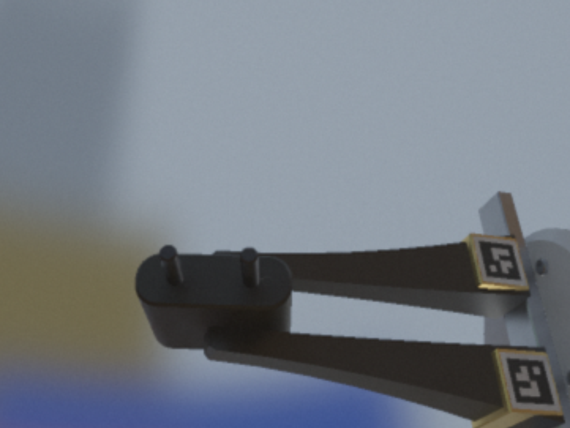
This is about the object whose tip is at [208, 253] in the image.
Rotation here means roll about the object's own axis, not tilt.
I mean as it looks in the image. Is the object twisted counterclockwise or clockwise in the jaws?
Clockwise
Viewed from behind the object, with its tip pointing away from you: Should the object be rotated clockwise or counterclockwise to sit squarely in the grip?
Clockwise
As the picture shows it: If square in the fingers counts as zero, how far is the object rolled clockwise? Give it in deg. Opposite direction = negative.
4
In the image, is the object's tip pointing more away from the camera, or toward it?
Toward
